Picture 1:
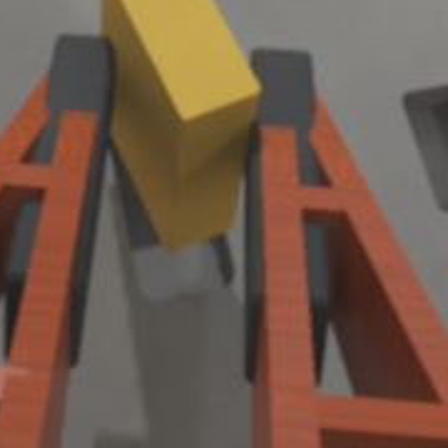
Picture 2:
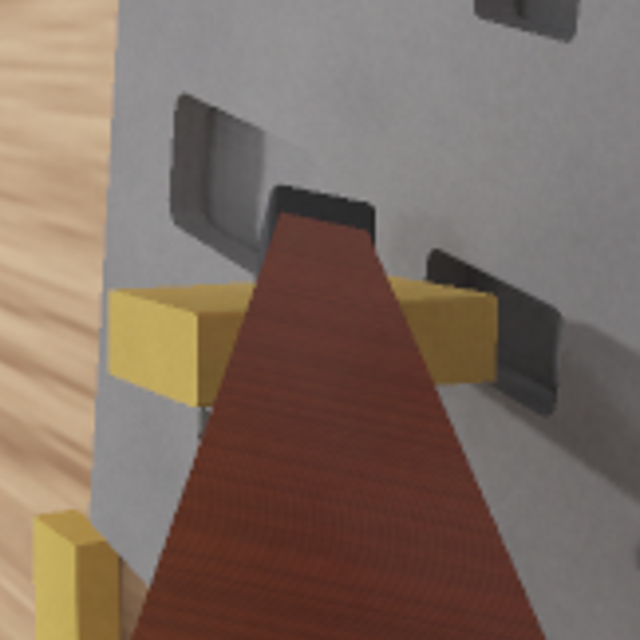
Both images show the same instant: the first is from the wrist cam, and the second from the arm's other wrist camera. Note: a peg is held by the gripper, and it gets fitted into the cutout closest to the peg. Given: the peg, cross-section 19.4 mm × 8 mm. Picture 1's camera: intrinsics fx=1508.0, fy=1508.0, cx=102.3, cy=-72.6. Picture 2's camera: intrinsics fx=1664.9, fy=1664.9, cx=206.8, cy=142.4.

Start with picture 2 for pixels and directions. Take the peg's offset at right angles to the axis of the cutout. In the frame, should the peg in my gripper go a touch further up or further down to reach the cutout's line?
down

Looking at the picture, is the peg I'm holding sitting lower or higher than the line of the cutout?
higher

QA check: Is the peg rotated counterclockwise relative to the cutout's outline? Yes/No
Yes

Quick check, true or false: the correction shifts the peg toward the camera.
True

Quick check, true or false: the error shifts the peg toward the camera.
False

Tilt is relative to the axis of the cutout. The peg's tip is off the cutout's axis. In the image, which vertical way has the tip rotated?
Down

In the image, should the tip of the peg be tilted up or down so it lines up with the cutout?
up

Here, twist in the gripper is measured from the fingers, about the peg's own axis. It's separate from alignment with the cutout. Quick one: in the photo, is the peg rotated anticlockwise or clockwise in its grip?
It's rotated anticlockwise in its grip.
